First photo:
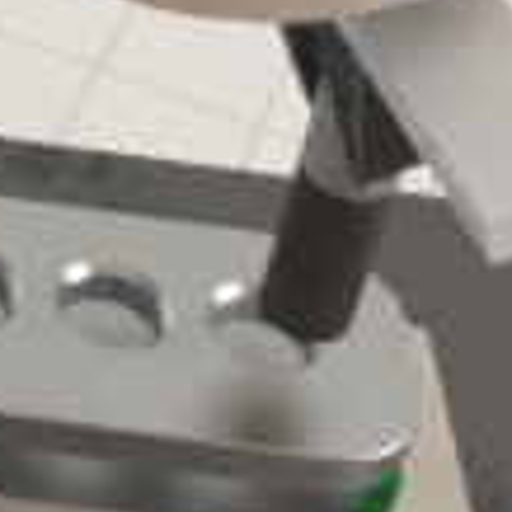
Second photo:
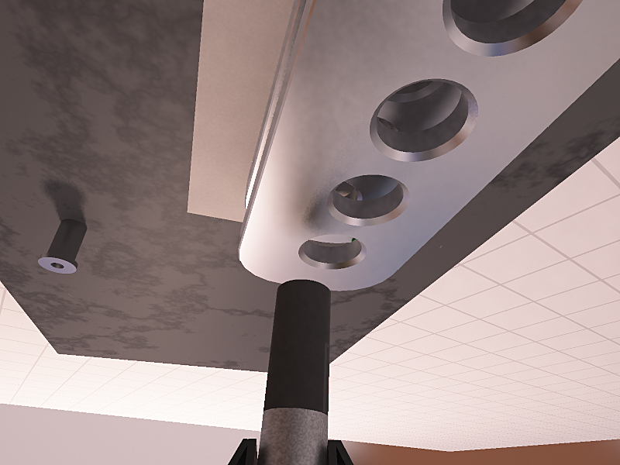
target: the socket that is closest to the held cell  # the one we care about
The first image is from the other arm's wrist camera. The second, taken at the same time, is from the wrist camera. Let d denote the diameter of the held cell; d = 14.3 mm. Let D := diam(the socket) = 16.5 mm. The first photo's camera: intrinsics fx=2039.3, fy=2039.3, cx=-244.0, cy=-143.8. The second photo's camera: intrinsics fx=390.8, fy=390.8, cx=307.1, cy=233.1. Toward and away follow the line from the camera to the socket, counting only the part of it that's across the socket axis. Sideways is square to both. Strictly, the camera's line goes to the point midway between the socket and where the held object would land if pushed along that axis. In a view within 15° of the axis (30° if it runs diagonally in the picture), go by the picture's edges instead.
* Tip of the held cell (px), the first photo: (304,309)
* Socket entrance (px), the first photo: (264,326)
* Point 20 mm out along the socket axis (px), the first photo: (294,233)
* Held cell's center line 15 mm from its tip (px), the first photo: (326,239)
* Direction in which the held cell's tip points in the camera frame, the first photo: [-0.06, 0.81, 0.58]
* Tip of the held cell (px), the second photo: (304,291)
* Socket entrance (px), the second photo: (332,253)
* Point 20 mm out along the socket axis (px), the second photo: (334,321)
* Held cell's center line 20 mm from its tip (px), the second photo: (298,367)
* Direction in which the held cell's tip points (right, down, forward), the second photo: [0.06, -0.80, 0.59]
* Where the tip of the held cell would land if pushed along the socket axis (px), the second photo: (304,253)
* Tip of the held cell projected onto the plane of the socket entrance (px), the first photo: (286,363)

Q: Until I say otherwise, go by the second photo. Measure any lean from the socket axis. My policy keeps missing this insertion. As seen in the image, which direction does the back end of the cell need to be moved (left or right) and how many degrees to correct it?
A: Right, 2 degrees

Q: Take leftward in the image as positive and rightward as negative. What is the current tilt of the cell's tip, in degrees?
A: -2°

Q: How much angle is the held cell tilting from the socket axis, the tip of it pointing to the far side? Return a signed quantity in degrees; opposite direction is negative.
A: 3

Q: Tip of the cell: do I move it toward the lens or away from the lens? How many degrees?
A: Toward the lens, 3°
